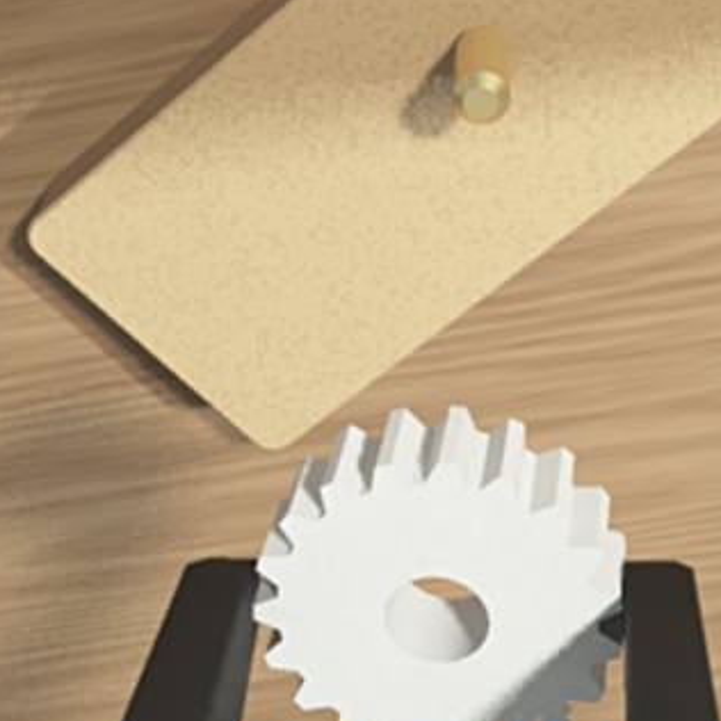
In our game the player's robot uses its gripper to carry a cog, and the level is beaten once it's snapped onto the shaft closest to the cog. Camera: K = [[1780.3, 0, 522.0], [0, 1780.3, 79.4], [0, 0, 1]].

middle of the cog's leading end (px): (449, 558)
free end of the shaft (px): (480, 103)
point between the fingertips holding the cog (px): (441, 579)
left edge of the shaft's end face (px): (463, 102)
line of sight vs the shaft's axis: 26 degrees
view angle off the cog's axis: 38 degrees
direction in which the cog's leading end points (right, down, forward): [0.08, -0.38, 0.92]
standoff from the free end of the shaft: 8.45 cm
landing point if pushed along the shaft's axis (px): (480, 76)
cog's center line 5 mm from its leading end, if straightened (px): (446, 604)
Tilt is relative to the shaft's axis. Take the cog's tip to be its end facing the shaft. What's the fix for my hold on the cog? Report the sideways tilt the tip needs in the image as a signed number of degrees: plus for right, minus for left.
-5°
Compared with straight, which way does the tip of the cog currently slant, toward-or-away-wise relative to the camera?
Away from the camera
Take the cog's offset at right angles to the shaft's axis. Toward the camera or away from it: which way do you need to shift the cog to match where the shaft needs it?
Away
